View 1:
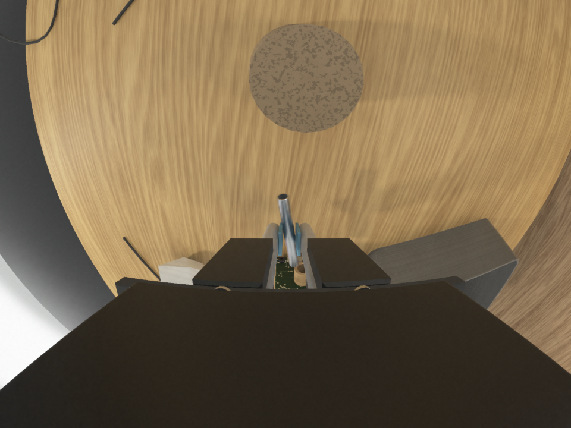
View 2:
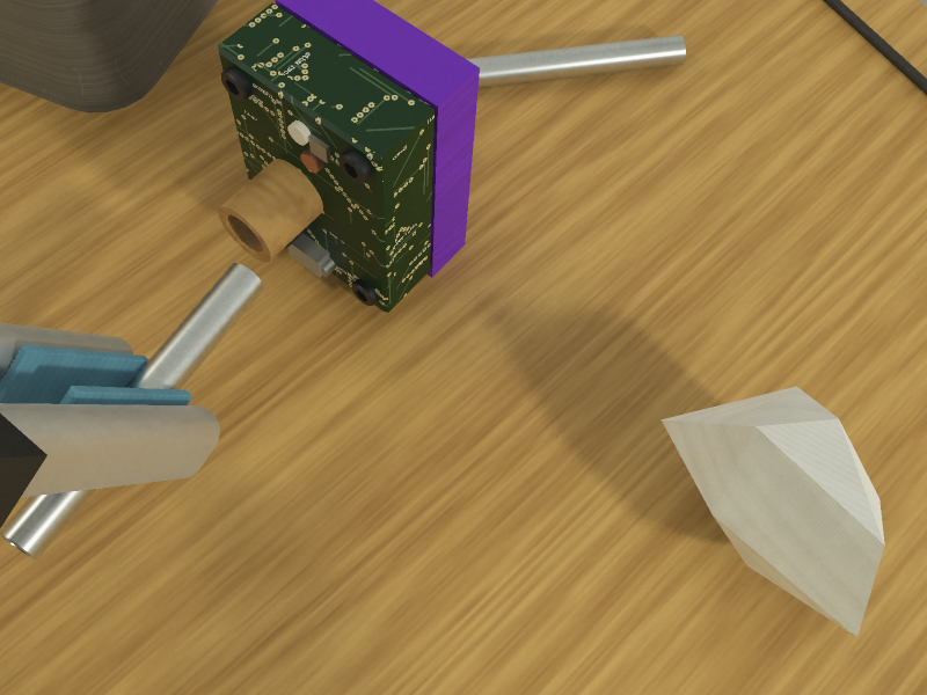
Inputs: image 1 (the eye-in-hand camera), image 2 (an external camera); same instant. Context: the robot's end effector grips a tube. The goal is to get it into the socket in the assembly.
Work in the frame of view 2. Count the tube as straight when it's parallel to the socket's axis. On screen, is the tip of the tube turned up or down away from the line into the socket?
up
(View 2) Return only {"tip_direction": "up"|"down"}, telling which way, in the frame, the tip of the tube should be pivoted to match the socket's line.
{"tip_direction": "down"}
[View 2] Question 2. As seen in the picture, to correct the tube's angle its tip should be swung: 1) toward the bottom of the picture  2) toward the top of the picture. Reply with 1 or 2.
1
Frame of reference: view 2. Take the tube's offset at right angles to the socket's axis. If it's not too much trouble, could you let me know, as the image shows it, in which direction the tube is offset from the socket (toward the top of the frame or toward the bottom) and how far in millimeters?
Toward the bottom of the frame, 6.8 mm
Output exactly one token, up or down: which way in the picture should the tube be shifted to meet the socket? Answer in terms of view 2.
up
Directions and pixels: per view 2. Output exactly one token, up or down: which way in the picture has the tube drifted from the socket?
down
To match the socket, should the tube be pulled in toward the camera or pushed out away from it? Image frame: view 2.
Pushed out
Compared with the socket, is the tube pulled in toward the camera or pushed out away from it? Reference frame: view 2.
Pulled in
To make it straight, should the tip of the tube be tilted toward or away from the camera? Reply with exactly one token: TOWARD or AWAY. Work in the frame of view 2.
TOWARD
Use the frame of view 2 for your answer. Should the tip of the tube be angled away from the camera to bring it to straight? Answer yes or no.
no
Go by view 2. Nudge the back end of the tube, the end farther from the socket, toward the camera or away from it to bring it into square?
Away from it
